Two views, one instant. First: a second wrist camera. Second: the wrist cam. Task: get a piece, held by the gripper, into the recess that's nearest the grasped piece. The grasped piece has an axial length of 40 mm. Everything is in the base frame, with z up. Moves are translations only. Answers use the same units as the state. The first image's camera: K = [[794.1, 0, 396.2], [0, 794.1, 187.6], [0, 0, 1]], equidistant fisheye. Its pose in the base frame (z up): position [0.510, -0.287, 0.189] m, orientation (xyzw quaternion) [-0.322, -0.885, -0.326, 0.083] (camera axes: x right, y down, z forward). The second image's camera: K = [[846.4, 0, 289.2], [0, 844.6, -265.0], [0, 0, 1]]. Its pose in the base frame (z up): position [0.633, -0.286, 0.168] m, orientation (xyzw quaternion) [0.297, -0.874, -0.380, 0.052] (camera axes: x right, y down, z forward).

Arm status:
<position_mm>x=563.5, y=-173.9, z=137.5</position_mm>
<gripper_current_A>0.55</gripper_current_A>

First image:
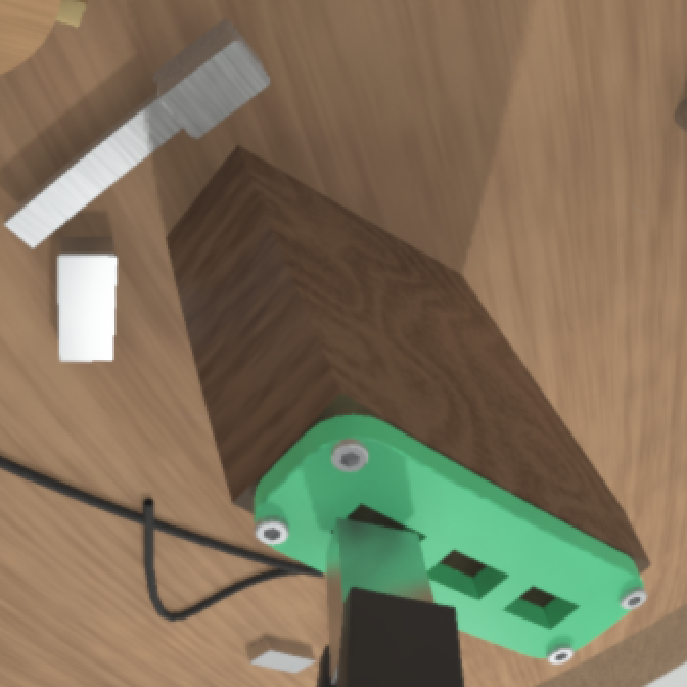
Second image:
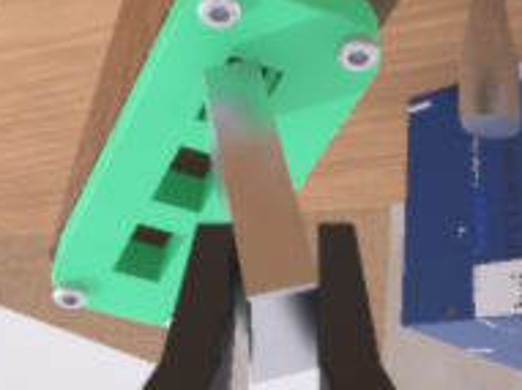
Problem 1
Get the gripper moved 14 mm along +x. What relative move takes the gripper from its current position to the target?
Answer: x=14.0, y=0.0, z=0.0

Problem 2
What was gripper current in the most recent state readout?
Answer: 0.55 A
